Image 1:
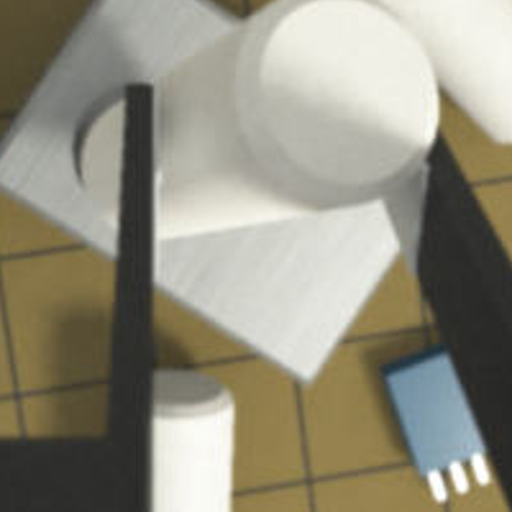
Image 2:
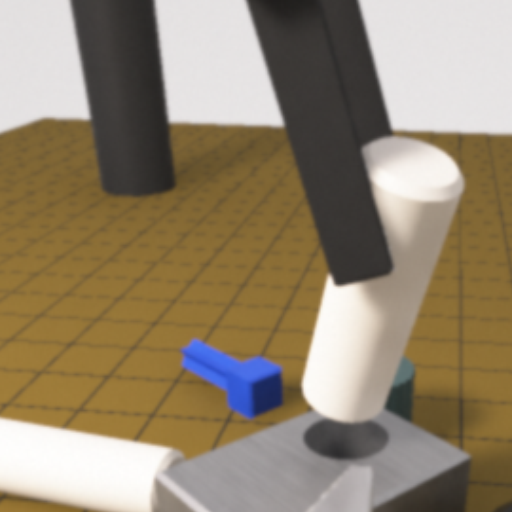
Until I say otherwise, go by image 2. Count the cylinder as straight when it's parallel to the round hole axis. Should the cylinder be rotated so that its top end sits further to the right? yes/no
no
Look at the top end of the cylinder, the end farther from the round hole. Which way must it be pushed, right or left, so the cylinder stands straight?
Left
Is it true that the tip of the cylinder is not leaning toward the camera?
Yes
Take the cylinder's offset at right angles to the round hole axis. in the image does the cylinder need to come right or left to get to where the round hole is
right
